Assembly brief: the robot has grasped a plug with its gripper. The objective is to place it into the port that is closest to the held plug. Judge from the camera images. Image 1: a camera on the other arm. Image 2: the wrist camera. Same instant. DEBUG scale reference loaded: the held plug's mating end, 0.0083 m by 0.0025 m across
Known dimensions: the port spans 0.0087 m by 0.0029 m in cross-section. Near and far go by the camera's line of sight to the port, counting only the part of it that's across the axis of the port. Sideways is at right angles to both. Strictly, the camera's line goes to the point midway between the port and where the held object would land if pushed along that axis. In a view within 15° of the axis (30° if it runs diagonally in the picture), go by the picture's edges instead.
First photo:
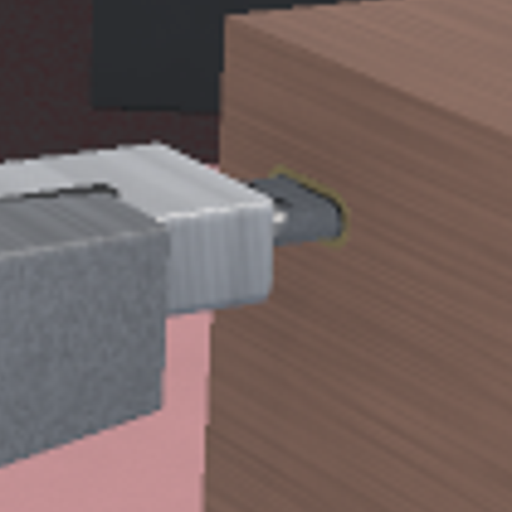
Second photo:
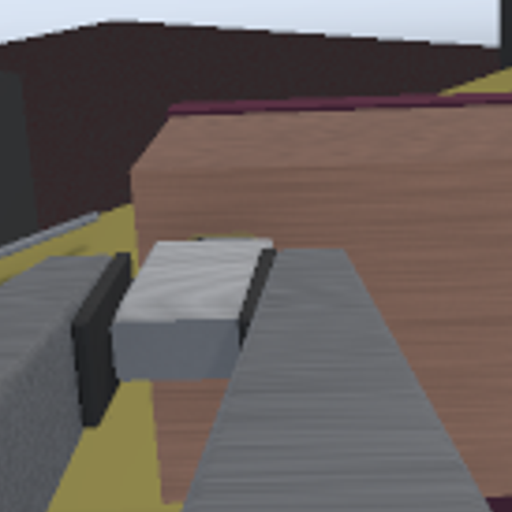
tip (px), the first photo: (305, 206)
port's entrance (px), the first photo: (307, 206)
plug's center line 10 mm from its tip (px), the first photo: (176, 225)
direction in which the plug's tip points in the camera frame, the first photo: [0.85, -0.13, 0.52]
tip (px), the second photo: (223, 248)
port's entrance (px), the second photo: (223, 248)
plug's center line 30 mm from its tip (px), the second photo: (186, 334)
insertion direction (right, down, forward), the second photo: [0.03, -0.31, 0.95]
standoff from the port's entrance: 0.1 mm
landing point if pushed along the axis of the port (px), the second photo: (223, 247)
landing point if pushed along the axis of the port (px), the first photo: (307, 206)

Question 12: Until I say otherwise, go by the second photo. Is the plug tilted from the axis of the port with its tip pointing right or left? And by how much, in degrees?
0°
